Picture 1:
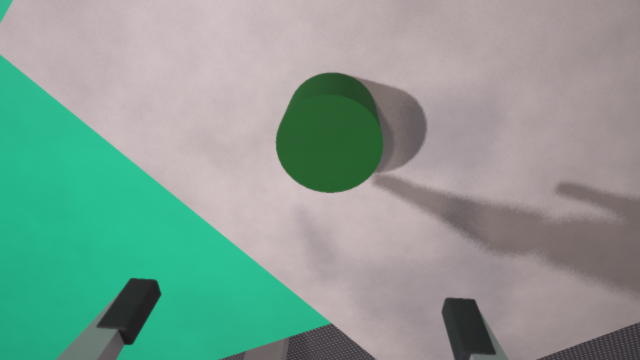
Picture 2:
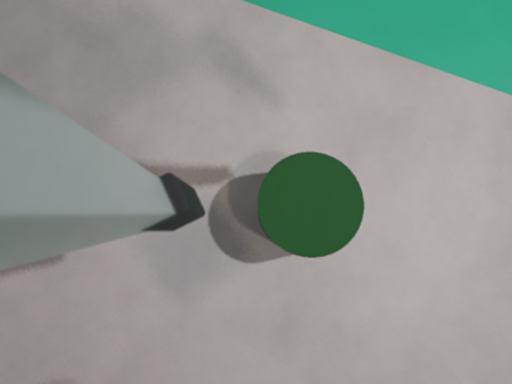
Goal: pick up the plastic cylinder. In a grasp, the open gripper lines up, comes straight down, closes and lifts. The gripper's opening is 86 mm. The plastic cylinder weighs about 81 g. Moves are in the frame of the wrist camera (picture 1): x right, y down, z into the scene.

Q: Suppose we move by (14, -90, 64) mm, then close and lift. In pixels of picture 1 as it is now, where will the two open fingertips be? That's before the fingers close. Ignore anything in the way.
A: (248, 64) and (425, 69)

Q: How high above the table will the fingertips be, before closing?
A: 23 mm

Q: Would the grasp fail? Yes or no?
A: Yes

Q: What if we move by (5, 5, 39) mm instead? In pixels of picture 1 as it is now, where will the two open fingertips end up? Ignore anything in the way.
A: (213, 271) and (421, 283)
